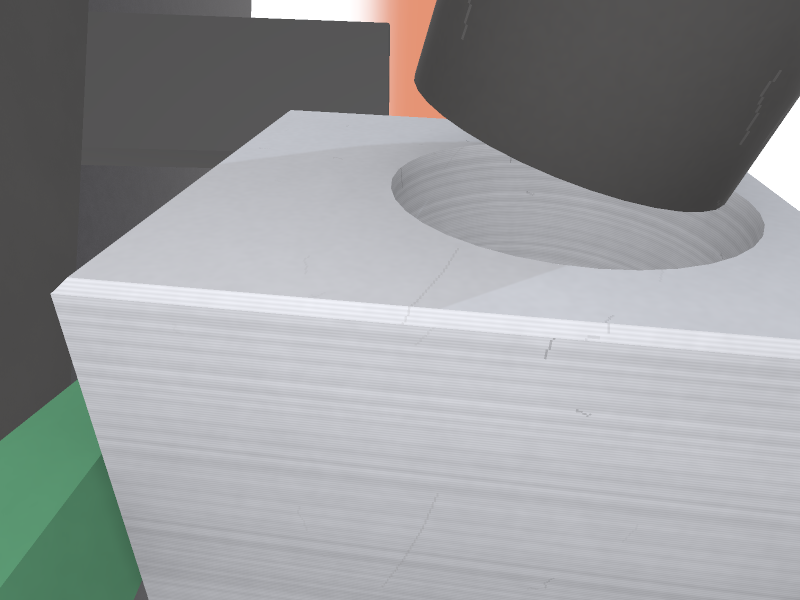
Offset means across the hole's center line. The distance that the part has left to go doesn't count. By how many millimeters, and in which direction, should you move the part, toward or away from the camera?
6 mm toward the camera

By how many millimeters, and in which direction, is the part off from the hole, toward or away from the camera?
6 mm away from the camera

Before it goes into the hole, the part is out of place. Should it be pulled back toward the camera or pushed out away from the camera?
Pulled back

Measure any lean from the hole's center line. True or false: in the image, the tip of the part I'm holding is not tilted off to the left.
False

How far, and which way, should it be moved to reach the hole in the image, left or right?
1 mm right
